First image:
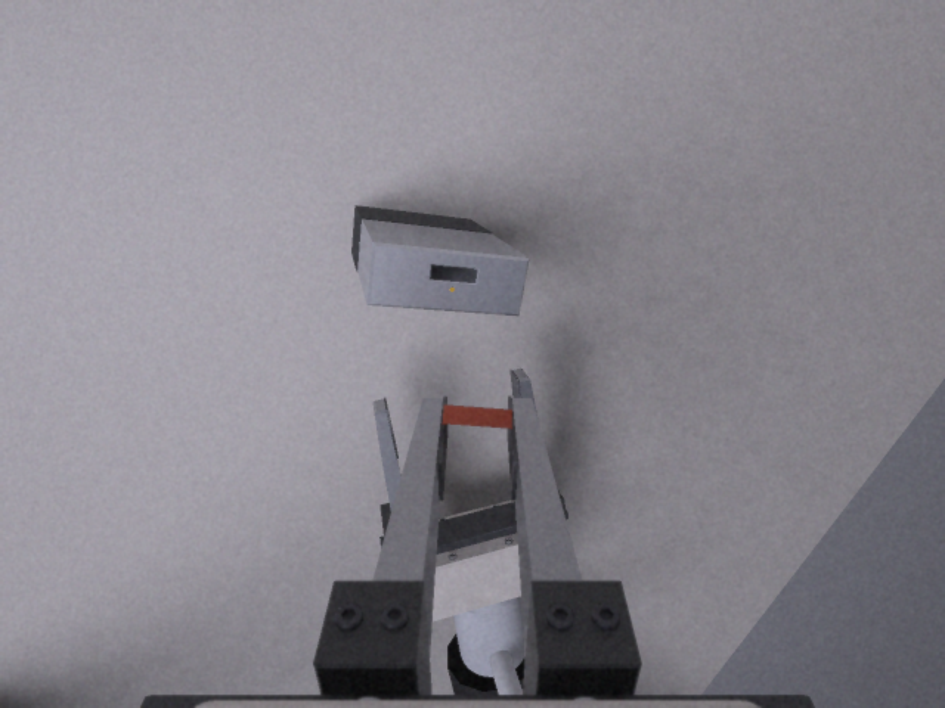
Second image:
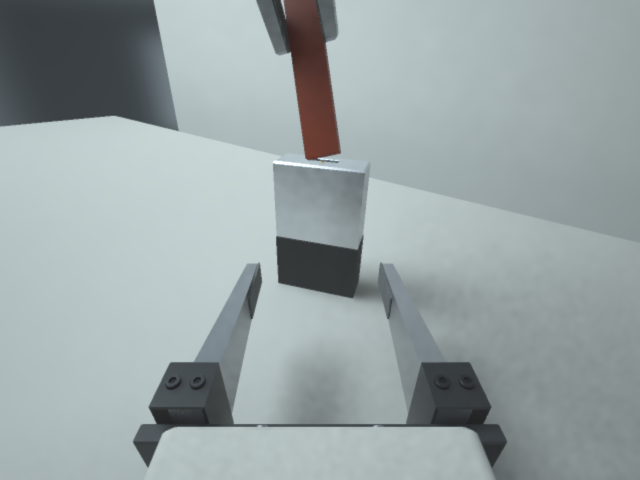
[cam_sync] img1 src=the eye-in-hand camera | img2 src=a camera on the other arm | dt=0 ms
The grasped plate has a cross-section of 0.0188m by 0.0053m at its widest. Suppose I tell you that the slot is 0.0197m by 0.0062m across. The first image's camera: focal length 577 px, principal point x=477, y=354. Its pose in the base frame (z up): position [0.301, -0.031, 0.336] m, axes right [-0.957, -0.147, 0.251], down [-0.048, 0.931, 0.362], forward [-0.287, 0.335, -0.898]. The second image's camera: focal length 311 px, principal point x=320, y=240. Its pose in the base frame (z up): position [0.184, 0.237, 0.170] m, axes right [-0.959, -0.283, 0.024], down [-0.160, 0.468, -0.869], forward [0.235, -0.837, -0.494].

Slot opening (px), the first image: x=454, y=274
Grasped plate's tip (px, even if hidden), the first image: x=477, y=415
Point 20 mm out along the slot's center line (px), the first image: x=465, y=287
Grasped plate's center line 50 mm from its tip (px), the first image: x=477, y=415
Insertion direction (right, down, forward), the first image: [-0.25, -0.36, 0.90]
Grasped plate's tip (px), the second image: x=323, y=156
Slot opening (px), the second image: x=325, y=160
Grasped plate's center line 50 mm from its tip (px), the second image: x=310, y=64
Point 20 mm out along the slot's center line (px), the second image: x=326, y=131
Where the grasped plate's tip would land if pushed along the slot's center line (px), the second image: x=322, y=187
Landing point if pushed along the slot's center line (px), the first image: x=467, y=397

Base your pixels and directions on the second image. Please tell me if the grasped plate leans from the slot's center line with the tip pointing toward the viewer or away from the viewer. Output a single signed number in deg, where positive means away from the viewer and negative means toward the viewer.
-30

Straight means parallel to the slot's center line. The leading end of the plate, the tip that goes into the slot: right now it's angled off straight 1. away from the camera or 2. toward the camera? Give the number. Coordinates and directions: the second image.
2

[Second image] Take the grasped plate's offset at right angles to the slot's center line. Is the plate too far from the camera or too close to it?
Too close to the camera, by 57.2 mm.

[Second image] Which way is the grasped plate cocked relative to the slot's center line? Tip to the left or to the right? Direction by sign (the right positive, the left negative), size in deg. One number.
+10
